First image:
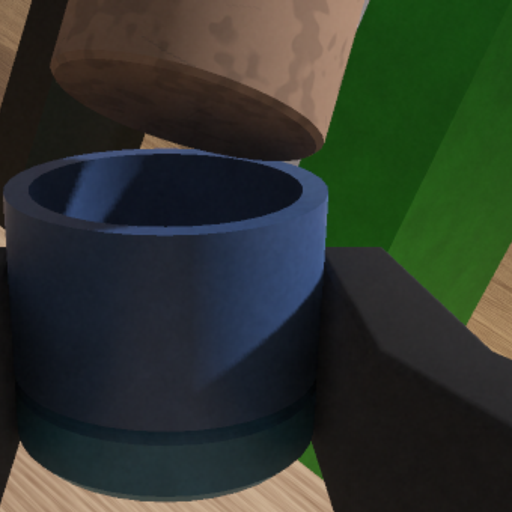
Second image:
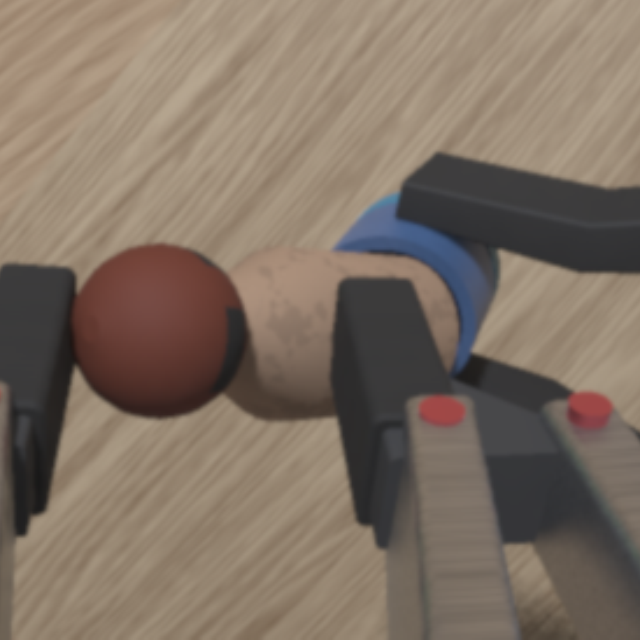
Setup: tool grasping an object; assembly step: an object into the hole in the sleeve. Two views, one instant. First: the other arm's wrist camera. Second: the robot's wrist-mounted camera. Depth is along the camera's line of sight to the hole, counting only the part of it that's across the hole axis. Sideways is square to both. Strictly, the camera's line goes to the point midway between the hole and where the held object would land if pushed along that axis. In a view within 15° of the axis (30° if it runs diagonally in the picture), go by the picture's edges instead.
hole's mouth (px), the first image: [165, 186]
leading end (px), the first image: [184, 114]
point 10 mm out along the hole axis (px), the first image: [165, 67]
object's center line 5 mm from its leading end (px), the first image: [201, 55]
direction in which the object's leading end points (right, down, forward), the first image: [-0.27, 0.96, -0.01]
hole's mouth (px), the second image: [387, 320]
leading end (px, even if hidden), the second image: [393, 333]
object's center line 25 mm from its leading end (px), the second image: [285, 334]
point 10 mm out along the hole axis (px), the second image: [369, 347]
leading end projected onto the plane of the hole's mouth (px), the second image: [404, 315]
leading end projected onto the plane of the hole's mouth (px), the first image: [184, 193]
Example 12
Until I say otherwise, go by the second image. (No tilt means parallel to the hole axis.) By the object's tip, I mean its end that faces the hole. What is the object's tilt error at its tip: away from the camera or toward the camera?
The tip is off by 9° away from the camera.
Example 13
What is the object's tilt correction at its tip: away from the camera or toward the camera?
The tip needs 9° toward the camera.
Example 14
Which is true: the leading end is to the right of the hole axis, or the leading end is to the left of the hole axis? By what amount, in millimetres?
2 mm right
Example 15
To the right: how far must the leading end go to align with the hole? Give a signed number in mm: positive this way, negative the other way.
-2
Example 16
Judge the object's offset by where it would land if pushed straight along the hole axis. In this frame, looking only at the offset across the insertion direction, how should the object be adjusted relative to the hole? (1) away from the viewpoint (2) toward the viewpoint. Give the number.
1
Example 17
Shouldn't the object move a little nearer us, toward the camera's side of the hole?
No
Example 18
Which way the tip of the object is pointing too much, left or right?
It points too much to the right.
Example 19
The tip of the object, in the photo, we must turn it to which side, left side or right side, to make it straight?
left
